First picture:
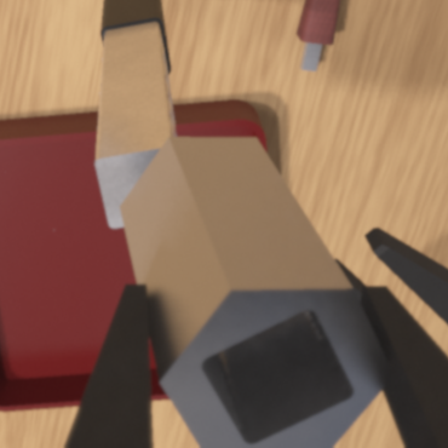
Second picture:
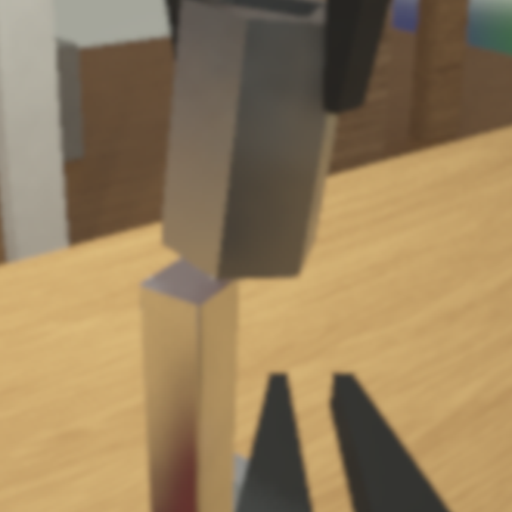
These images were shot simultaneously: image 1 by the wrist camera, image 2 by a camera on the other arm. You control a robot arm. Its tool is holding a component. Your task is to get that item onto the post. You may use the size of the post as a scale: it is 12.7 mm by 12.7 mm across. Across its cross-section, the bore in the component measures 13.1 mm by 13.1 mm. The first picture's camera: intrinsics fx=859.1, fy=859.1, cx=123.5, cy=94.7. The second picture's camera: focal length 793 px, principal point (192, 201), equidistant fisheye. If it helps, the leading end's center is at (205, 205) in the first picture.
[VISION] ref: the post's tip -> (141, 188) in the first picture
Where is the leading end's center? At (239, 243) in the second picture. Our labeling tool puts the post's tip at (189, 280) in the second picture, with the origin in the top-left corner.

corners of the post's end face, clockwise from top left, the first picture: (93, 159), (174, 145), (187, 216), (109, 229)
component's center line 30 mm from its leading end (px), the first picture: (258, 329)
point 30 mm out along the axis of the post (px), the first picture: (145, 302)
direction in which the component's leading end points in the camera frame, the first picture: [-0.11, -0.35, 0.93]
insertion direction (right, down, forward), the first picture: [0.00, -0.38, 0.93]
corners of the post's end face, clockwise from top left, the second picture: (137, 284), (180, 257), (241, 275), (199, 306)
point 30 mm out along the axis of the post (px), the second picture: (188, 107)
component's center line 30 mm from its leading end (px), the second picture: (263, 60)
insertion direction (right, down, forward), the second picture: [0.00, 0.93, 0.38]
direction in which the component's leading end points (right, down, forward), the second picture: [-0.09, 0.89, 0.44]
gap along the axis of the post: 0.92 cm
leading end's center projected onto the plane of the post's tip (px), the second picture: (238, 294)
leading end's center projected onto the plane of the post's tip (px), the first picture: (200, 176)

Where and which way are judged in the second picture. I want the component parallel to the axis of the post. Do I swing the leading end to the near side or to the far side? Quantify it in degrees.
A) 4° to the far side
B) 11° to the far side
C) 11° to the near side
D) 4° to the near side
D

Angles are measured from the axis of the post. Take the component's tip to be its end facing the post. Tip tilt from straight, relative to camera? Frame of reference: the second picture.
4° away from the camera.

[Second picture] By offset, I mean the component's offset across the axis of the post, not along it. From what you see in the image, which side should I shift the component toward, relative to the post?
The left

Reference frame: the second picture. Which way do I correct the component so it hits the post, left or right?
left

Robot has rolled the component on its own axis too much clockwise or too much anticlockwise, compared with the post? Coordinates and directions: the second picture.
anticlockwise

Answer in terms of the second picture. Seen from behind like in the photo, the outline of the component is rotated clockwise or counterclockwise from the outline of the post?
counterclockwise

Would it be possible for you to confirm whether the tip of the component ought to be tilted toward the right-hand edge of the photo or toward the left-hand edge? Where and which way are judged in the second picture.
It ought to be tilted toward the right-hand edge.

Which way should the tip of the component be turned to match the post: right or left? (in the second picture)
Right

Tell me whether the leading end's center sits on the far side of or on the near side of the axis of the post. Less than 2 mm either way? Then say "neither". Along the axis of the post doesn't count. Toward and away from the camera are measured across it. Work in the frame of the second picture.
near side

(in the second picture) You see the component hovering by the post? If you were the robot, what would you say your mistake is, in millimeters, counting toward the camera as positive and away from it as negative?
+4.8 mm

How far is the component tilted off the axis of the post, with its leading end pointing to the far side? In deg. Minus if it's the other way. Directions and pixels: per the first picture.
0
